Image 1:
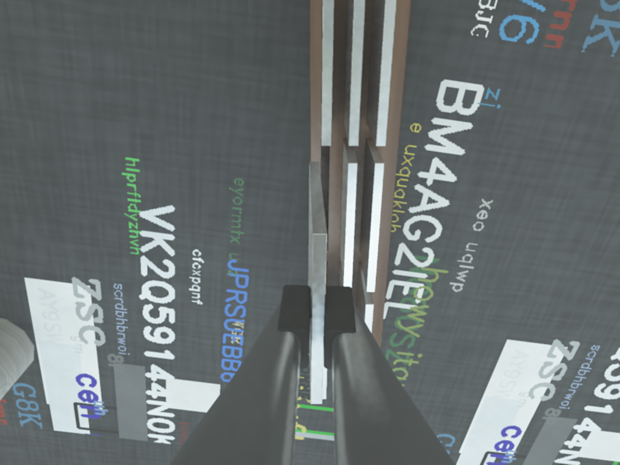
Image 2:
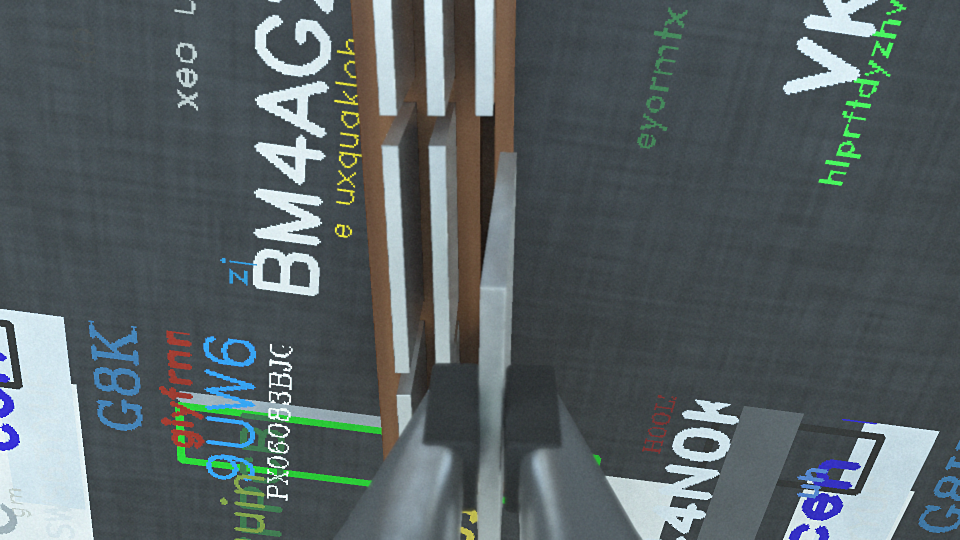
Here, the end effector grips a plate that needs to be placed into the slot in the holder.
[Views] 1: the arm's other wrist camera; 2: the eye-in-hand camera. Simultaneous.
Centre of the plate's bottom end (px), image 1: [313, 231]
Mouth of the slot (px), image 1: [324, 198]
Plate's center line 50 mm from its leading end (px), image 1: [316, 291]
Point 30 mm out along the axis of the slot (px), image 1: [325, 220]
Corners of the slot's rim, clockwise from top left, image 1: [321, 138], [329, 138], [327, 250], [320, 250]
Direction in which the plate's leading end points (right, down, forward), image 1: [-0.01, -0.43, 0.90]
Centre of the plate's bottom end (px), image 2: [505, 274]
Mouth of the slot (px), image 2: [487, 208]
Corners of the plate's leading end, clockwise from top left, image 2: [500, 151], [516, 152], [509, 379], [495, 379]
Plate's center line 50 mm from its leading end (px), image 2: [495, 385]
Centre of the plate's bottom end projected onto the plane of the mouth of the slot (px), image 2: [504, 211]
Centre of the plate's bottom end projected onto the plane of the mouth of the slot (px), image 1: [314, 196]
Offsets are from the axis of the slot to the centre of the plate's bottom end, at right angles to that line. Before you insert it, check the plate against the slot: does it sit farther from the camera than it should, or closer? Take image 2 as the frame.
Farther
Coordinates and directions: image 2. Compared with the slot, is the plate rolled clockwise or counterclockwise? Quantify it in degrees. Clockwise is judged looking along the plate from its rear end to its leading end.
Clockwise, 1°
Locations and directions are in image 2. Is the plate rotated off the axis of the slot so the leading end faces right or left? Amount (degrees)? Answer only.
Right, 2°
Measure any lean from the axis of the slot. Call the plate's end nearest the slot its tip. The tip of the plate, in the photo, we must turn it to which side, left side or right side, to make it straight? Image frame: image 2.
left
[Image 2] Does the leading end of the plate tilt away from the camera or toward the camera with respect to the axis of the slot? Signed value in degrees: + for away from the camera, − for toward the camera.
0
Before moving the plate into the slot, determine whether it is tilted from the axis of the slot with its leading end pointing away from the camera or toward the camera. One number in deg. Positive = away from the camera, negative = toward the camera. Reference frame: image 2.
0
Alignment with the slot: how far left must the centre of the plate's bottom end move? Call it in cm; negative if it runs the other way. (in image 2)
+0.55
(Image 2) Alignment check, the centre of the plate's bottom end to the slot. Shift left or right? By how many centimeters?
Left, 0.55 cm
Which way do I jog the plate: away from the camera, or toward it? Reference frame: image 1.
away
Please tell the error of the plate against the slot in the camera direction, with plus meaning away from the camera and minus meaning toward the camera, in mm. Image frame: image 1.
-0.9 mm
